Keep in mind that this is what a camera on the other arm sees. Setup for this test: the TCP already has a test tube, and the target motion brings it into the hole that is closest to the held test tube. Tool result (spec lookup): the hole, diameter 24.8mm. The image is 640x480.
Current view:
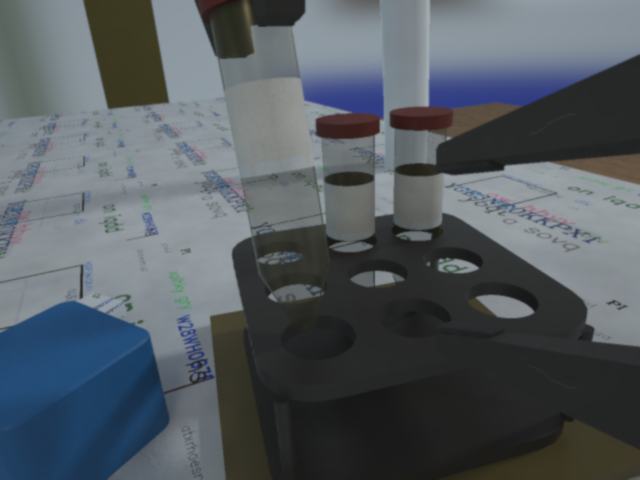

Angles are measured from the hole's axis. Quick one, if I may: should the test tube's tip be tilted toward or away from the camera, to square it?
Away
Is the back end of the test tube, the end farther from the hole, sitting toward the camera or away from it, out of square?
Away from it
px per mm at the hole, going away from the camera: 1.8
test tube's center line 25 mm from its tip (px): (292, 253)
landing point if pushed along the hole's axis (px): (305, 335)
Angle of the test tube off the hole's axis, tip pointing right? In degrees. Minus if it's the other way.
6
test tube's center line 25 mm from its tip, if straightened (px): (299, 258)
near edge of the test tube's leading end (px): (304, 330)
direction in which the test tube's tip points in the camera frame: [0.16, 0.97, 0.19]
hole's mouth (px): (318, 335)
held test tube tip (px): (305, 327)
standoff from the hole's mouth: 3.3 mm
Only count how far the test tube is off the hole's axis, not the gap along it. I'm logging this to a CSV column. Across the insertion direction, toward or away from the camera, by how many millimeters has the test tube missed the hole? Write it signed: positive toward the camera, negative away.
-0.8
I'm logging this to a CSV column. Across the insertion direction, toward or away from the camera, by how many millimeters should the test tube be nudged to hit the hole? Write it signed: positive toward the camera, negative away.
0.8
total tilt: 14°
